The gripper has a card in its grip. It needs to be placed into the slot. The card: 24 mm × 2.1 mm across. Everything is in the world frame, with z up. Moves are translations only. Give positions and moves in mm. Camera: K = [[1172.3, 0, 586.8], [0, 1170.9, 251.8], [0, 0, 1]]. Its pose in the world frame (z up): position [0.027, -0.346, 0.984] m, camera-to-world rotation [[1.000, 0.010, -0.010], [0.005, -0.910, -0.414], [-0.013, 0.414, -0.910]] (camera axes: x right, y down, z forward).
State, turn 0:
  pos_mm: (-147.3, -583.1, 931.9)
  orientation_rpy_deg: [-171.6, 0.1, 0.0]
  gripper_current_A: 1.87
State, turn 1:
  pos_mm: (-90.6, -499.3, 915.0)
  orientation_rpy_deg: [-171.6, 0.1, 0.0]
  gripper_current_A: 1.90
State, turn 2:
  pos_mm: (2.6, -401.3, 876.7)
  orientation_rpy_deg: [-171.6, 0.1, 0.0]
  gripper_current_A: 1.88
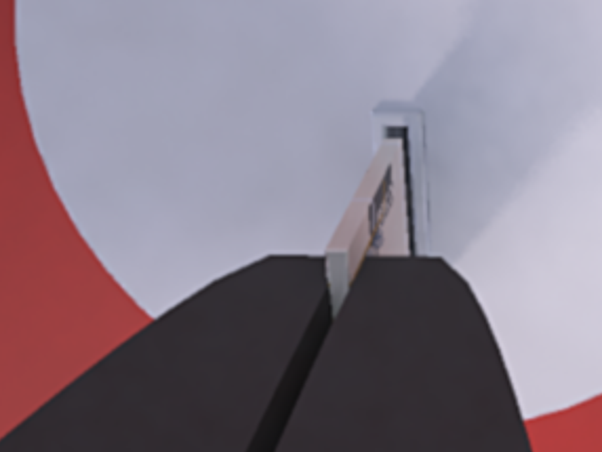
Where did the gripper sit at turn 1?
(-90.6, -499.3, 915.0)
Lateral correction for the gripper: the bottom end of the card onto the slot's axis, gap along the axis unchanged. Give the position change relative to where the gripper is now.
(-0.1, 0.1, 0.0)
